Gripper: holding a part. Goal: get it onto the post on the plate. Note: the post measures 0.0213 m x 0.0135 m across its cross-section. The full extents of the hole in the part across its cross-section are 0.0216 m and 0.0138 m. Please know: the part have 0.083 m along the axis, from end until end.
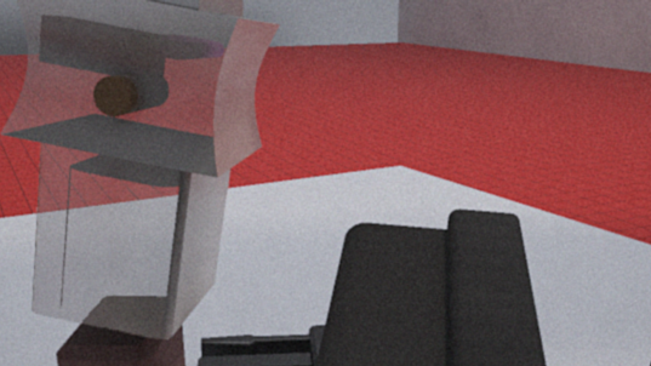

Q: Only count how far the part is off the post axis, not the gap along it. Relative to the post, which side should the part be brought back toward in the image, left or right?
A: Left
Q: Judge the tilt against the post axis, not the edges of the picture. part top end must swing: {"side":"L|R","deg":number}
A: {"side":"L","deg":11}
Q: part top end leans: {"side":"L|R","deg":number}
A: {"side":"R","deg":11}
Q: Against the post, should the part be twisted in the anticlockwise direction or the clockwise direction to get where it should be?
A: anticlockwise
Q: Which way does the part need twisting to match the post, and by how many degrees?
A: Counterclockwise, 3°
